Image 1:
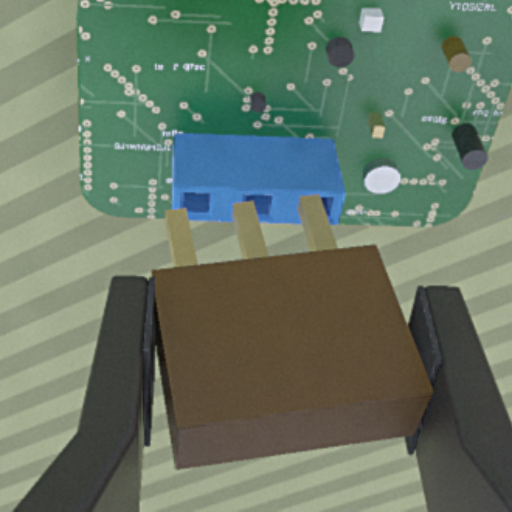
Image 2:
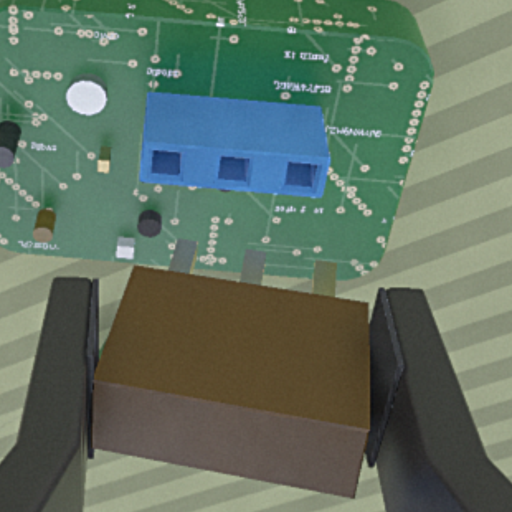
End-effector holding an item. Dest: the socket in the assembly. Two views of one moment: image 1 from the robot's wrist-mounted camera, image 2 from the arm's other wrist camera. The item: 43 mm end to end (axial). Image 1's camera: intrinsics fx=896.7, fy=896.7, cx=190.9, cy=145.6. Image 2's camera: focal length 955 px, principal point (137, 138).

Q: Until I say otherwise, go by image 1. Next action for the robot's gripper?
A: Swing the item's tail end 8° to the left and 8° toward the viewer, pivoting on its tip. Twist it 2° clockwise, as seen from its tail end. Shift the item 2.9 mm to the right and 10.7 mm away from the viewer. Then push it straight in.

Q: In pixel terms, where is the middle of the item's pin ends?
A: (242, 208)

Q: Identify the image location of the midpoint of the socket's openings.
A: (258, 207)

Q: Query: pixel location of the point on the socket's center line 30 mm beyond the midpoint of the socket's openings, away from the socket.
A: (271, 329)

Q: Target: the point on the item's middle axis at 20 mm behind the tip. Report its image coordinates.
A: (267, 302)

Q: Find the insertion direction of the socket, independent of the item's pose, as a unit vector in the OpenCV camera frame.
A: [-0.02, -0.63, 0.78]

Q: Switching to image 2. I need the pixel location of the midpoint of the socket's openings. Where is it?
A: (233, 171)

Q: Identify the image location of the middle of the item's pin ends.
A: (255, 258)

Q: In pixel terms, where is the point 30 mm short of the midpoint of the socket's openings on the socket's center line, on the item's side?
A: (237, 291)

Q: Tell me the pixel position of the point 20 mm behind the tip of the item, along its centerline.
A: (242, 332)

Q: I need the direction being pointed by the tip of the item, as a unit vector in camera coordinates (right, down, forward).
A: [0.21, -0.47, 0.86]

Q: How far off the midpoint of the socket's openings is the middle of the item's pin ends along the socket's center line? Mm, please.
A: 11.3 mm

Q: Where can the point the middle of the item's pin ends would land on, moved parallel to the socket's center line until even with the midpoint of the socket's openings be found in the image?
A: (252, 216)

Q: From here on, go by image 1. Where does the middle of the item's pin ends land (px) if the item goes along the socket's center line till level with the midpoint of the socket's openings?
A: (238, 167)

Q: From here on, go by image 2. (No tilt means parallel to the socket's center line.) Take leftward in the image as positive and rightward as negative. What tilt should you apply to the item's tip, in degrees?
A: 8°
